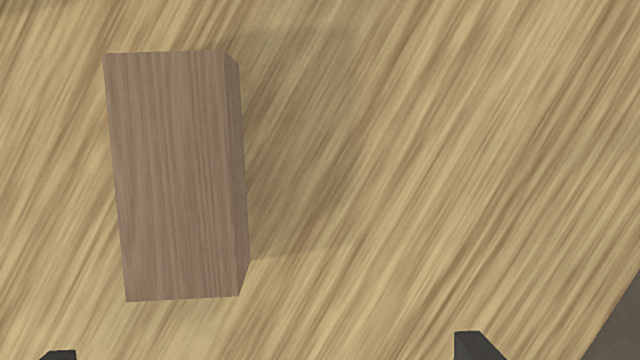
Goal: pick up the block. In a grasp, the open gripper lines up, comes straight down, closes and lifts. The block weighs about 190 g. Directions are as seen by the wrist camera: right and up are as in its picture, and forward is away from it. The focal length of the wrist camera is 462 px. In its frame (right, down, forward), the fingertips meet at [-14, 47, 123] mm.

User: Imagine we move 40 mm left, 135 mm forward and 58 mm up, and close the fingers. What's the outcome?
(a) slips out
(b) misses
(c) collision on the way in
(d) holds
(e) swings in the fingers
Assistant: d

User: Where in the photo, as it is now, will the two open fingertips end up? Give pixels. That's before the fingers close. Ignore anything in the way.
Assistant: [134, 164] and [314, 158]

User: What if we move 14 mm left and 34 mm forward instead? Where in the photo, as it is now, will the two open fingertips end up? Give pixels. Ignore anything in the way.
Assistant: [90, 325] and [385, 311]

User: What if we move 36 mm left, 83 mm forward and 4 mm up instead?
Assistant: [94, 281] and [320, 271]
